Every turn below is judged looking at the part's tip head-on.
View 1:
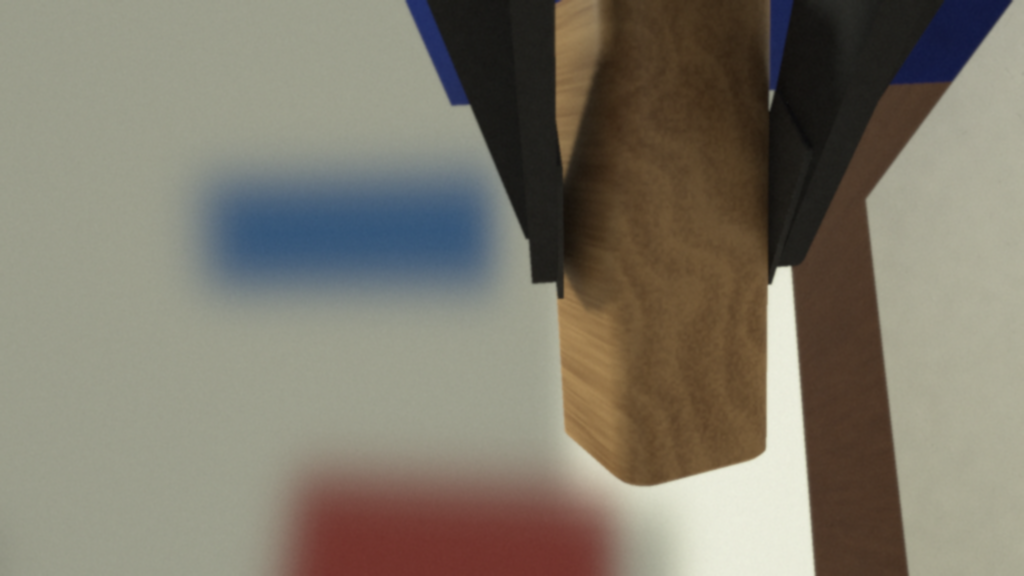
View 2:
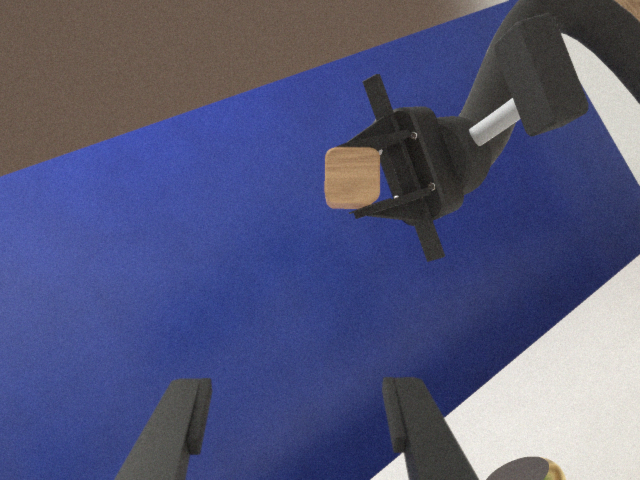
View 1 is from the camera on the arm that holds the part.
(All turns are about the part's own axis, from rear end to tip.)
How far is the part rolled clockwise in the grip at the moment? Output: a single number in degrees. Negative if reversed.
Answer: 20
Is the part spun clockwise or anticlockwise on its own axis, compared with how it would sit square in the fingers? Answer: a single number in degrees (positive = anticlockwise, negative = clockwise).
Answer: -20
